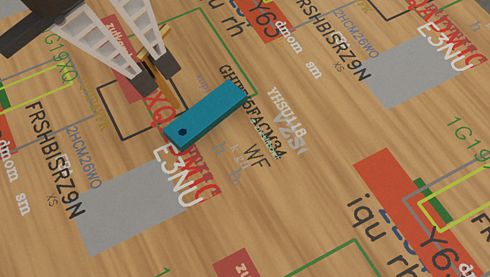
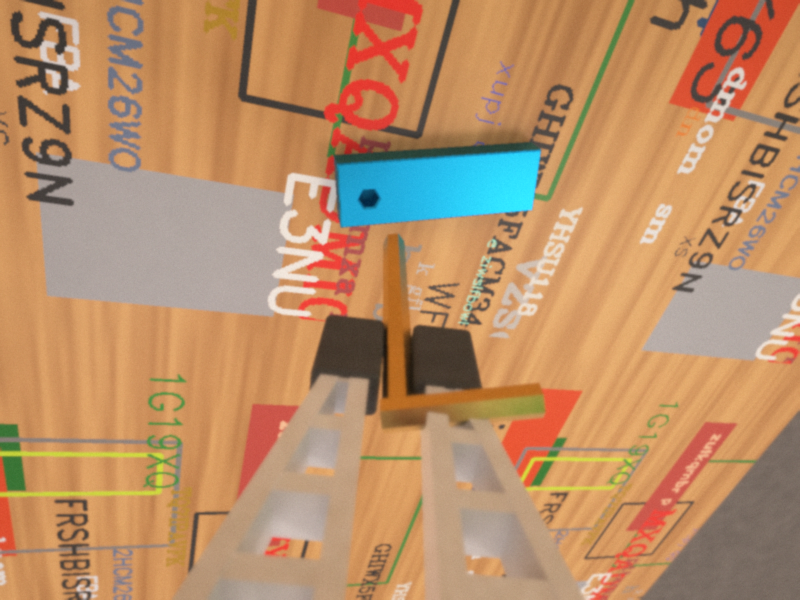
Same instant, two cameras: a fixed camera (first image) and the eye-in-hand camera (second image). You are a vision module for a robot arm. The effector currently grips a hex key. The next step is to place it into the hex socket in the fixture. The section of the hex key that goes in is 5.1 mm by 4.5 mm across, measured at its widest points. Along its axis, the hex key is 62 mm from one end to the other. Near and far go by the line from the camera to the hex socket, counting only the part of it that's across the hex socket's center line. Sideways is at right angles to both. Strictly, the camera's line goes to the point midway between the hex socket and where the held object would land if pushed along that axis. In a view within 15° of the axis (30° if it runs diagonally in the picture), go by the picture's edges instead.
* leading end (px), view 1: (176, 106)
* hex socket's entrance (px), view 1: (182, 131)
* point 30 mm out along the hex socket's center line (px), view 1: (175, 106)
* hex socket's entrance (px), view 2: (369, 199)
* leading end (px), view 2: (393, 241)
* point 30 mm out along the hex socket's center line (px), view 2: (390, 247)
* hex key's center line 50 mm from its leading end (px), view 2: (398, 374)
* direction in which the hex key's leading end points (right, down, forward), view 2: [-0.02, -0.52, 0.85]
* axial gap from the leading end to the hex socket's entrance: 29 mm
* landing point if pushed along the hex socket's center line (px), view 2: (373, 196)
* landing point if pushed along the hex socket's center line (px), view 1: (182, 129)

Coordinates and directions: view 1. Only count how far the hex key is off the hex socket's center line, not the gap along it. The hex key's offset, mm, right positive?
1 mm

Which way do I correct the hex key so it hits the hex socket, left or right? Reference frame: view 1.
left

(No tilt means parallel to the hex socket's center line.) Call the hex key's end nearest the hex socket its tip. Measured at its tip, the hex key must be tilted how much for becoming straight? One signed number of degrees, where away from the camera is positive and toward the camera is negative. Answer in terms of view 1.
-3°

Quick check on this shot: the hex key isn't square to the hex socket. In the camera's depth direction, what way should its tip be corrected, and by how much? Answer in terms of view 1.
Toward the camera, 3°

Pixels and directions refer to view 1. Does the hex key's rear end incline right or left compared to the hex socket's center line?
left

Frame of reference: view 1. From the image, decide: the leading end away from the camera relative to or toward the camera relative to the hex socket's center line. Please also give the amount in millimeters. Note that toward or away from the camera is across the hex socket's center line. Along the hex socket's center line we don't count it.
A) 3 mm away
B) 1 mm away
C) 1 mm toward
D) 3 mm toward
B

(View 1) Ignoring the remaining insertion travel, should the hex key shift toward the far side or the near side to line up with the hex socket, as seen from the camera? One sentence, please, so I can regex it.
It should shift toward the near side.
